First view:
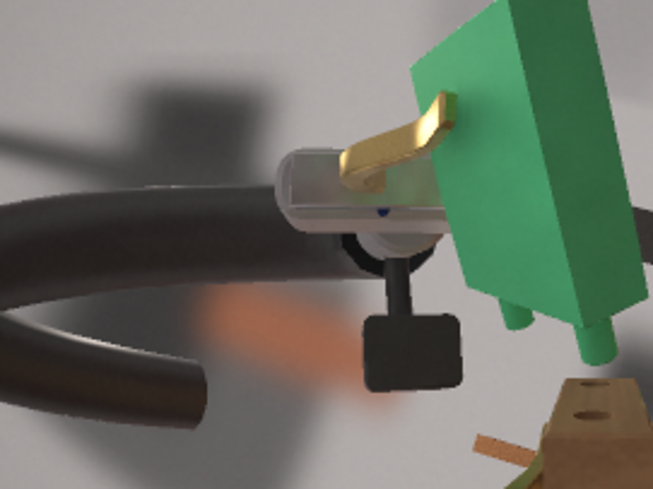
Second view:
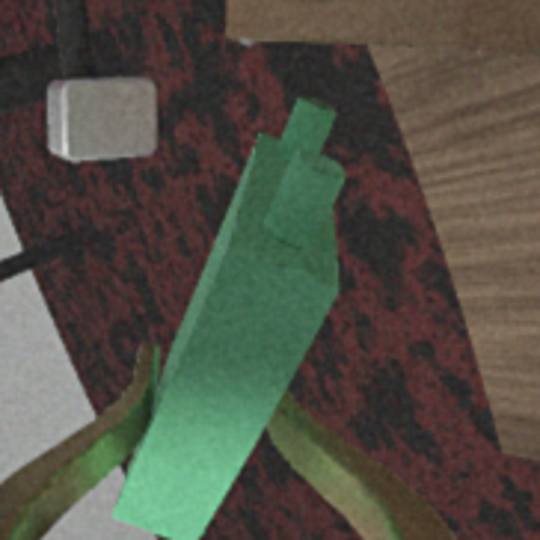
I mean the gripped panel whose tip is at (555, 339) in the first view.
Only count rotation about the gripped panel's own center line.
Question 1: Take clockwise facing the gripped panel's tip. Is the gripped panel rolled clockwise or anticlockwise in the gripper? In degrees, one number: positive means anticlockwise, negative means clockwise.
-8.4
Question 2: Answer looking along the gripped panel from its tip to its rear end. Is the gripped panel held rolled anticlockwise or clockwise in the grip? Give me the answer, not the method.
clockwise
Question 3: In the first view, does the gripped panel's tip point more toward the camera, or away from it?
away
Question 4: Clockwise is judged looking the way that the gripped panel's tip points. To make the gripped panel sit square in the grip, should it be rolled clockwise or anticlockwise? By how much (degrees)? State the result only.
8.4° clockwise
